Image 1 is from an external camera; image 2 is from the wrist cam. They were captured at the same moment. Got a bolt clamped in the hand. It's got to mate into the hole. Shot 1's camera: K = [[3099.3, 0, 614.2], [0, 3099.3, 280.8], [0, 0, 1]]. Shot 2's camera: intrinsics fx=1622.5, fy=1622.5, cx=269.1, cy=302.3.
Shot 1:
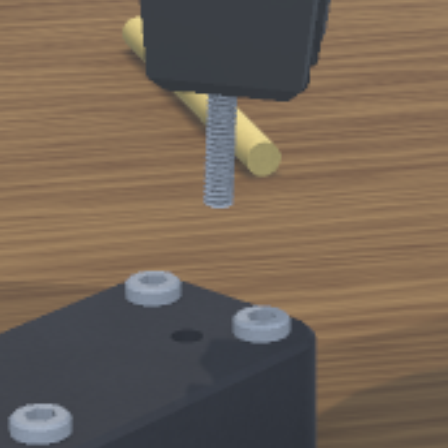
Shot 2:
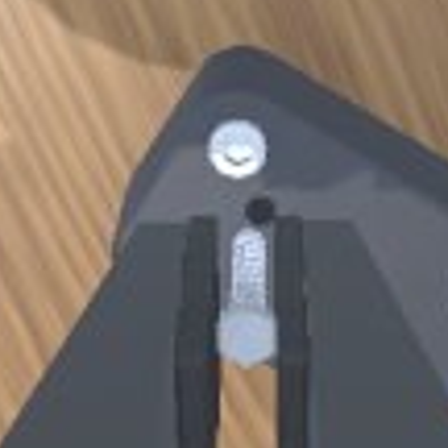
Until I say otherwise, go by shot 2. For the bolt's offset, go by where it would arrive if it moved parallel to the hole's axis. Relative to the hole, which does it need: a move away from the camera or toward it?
away
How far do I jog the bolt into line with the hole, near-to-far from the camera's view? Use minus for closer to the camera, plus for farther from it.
+3.2 mm
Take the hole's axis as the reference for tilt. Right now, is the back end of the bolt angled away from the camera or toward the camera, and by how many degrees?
Toward the camera, 3.2 degrees
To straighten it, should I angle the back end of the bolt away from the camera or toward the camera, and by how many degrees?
Away from the camera, 3.2 degrees
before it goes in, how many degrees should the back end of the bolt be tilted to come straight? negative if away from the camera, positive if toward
-3.2°
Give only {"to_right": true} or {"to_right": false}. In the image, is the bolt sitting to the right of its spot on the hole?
{"to_right": false}
